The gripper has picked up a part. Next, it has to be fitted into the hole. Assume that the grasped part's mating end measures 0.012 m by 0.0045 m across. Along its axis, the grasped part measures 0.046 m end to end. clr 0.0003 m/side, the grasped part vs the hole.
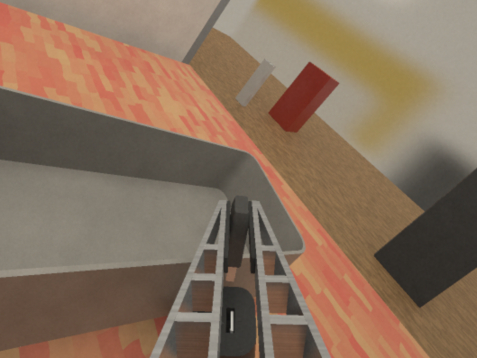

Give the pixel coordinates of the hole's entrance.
[230, 319]
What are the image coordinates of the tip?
[230, 270]
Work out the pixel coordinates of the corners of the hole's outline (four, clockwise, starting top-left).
[226, 307], [234, 307], [234, 333], [225, 332]
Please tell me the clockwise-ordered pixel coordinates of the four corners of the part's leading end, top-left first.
[226, 259], [234, 260], [234, 282], [225, 281]
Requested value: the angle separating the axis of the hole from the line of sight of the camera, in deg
29°
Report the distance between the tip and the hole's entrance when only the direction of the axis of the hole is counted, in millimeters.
38 mm
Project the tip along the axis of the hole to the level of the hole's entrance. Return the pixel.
[229, 316]
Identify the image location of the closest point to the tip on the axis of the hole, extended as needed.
[231, 273]
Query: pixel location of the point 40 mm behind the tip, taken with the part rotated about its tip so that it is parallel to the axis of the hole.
[230, 212]
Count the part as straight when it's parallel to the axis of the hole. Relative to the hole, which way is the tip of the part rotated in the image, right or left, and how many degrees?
Left, 6 degrees
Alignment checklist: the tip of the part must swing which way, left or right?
right
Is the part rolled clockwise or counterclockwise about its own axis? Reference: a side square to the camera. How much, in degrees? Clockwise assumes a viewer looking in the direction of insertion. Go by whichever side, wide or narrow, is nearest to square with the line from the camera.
Counterclockwise, 8°
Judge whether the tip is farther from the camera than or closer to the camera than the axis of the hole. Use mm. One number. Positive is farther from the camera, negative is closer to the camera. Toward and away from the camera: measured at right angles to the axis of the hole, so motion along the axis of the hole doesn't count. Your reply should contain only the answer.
2
